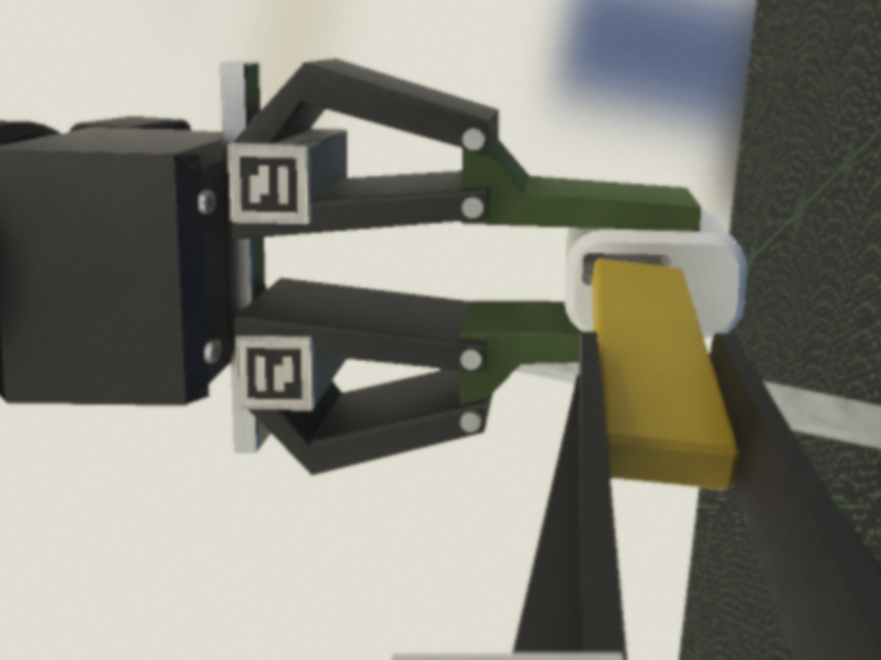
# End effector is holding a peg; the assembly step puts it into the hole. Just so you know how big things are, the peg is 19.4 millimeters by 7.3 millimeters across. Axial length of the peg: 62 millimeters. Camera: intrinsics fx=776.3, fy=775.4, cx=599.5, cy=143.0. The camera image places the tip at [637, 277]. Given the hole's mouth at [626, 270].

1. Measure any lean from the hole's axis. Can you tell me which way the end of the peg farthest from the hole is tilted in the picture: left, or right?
Left

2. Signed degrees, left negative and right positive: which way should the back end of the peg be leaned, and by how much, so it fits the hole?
+2°

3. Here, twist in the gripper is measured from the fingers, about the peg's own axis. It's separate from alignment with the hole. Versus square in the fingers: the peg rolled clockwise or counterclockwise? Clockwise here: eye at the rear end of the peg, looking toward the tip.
clockwise

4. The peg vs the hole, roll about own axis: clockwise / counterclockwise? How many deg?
clockwise, 6°

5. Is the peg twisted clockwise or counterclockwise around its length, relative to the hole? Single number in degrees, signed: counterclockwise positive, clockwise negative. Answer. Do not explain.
-6

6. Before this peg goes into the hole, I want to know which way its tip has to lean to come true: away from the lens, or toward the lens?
Away from the lens

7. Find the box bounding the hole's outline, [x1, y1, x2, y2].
[581, 252, 671, 287]

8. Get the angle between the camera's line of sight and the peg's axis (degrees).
25°

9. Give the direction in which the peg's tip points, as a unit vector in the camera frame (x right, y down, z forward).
[-0.03, -0.26, 0.96]

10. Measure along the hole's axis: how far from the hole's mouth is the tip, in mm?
5.0 mm

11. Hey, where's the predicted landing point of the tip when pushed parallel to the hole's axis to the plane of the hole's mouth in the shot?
[635, 270]

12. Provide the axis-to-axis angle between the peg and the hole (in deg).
7°
